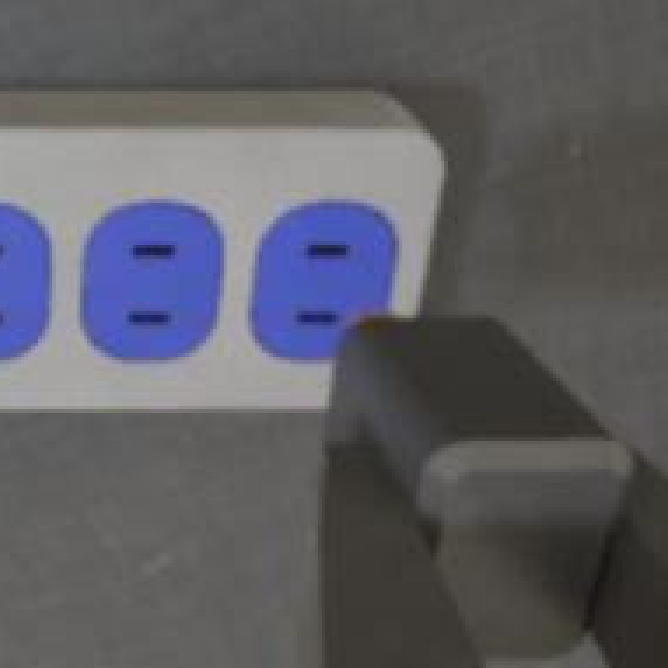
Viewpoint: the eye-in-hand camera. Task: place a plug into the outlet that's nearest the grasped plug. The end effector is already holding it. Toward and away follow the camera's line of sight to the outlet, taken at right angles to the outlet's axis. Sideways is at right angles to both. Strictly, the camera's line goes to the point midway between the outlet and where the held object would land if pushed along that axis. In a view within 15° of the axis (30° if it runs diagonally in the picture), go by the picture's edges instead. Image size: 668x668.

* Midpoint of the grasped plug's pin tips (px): [365, 353]
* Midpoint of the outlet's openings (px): [322, 284]
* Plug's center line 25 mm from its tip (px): [420, 432]
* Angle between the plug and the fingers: 8°
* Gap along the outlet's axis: 27 mm
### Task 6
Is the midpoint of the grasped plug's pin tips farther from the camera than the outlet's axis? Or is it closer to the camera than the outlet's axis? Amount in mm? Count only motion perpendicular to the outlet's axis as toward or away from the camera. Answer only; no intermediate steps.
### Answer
1 mm closer
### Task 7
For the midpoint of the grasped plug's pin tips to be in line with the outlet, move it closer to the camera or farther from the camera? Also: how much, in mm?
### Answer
1 mm farther
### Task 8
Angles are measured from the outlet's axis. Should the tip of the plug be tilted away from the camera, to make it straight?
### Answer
No
